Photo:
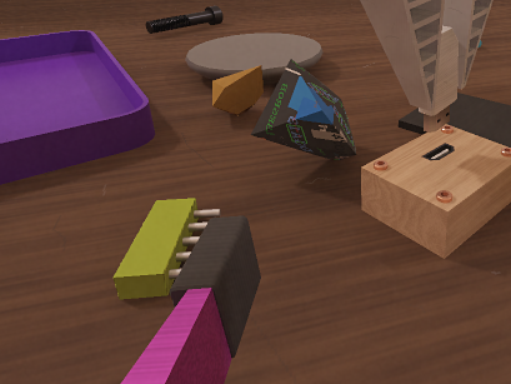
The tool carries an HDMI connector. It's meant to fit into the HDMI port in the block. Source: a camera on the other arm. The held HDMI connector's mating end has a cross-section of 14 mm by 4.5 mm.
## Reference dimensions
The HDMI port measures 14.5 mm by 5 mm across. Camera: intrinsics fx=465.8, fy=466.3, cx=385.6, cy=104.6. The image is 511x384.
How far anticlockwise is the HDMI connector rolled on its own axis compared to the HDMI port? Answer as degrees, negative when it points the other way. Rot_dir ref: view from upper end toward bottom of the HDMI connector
2.8
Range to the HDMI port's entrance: 19.8 cm
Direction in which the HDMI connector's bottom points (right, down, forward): [0.05, 0.88, 0.47]
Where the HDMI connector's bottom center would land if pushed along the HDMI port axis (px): (436, 155)
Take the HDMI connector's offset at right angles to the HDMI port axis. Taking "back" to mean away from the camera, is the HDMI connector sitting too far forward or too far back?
too far forward
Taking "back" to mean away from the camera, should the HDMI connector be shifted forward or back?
back
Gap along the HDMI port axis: 13.8 mm
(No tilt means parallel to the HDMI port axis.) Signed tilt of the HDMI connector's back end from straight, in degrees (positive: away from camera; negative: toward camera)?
-5.4°
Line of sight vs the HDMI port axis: 61.2°
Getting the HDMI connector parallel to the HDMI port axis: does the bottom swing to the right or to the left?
Left
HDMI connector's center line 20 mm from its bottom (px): (438, 80)
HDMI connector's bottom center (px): (438, 125)
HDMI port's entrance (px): (440, 152)
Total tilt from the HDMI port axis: 6.2°
